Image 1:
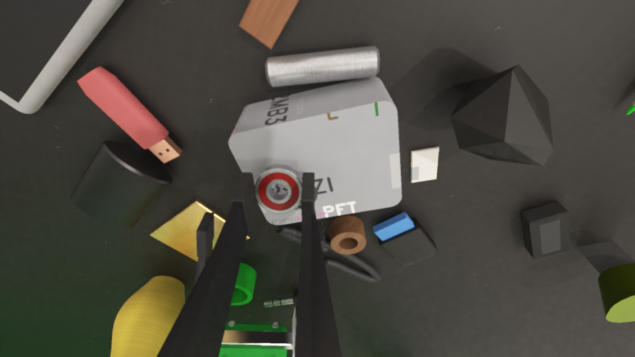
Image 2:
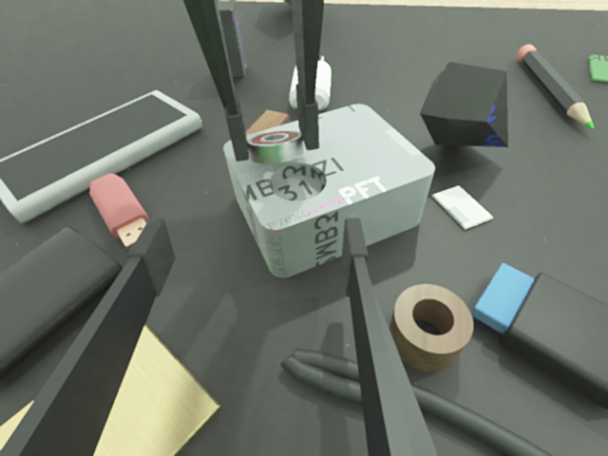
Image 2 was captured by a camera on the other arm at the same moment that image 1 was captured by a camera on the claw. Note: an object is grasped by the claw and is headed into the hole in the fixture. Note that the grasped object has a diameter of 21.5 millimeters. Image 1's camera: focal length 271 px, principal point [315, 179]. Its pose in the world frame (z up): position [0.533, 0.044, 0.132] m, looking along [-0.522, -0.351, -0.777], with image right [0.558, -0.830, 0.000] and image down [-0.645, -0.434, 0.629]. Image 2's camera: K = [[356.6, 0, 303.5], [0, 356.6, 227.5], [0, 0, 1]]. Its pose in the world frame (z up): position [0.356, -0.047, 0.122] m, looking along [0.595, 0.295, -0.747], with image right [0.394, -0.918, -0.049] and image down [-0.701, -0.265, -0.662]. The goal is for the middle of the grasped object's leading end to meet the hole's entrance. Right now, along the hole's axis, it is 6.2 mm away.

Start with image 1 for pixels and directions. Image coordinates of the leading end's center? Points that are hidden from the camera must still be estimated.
[280, 186]

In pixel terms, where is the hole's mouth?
[295, 194]

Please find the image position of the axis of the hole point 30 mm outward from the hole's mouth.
[291, 241]

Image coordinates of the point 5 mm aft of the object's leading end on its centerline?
[279, 190]

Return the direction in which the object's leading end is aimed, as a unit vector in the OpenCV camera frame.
[0.00, -0.33, 0.94]

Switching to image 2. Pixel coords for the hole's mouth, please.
[298, 181]

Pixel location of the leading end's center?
[277, 154]

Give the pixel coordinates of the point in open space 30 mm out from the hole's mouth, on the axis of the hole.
[292, 111]

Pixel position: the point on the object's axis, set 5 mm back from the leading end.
[275, 142]

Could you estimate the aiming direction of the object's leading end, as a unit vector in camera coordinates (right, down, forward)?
[0.11, 0.87, 0.48]

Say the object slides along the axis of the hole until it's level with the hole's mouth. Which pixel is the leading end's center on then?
[278, 166]

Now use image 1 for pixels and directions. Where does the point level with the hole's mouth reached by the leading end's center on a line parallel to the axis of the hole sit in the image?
[281, 178]

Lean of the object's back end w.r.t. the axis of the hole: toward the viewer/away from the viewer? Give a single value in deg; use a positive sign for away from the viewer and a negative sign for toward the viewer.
-19

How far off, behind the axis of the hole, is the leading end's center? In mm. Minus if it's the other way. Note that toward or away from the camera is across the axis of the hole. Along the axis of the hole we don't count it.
-9
